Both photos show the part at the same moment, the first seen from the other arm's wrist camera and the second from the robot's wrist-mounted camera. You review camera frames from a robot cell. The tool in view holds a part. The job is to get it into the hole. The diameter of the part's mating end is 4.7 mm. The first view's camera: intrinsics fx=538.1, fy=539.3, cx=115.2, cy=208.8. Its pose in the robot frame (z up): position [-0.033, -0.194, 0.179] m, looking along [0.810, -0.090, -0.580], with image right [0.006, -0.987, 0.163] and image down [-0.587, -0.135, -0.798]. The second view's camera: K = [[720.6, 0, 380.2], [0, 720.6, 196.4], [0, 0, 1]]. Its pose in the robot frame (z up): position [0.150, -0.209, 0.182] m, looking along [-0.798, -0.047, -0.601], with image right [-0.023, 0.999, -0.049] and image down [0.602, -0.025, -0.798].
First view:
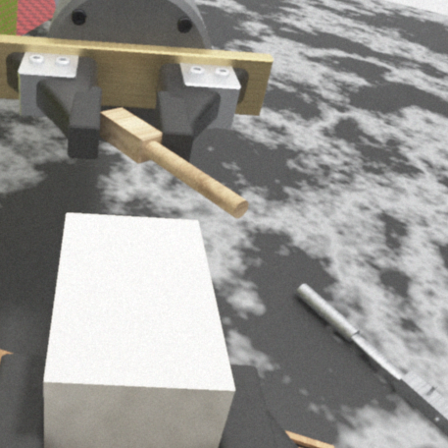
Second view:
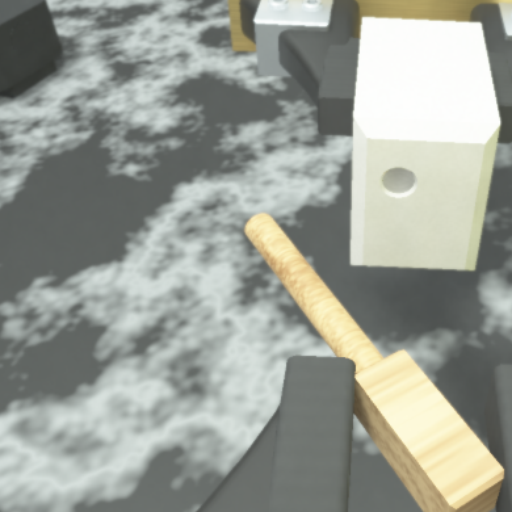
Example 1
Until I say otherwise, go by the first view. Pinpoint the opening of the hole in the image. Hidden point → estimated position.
(147, 258)
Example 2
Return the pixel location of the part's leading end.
(241, 209)
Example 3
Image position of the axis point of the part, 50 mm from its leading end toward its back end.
(114, 124)
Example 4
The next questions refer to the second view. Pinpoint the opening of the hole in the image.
(398, 182)
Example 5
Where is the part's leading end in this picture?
(258, 225)
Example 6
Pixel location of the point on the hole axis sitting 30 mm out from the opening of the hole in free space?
(398, 313)
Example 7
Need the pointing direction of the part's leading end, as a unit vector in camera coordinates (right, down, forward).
[-0.55, -0.55, 0.63]
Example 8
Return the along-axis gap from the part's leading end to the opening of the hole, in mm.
15.8 mm
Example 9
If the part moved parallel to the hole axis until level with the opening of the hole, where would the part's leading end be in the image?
(272, 164)
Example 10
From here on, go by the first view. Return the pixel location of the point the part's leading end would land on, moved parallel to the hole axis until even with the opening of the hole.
(256, 253)
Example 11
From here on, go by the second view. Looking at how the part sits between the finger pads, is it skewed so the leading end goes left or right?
Left
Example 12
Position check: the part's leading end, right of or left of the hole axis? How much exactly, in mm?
Left, 21.8 mm
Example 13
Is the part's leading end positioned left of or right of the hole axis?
Left
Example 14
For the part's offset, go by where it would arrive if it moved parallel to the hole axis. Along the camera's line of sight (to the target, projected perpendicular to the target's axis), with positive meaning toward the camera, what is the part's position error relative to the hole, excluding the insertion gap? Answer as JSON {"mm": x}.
{"mm": 0.8}
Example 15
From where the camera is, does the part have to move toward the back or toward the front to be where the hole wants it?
back
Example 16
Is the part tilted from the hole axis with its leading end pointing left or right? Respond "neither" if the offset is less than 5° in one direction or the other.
Left
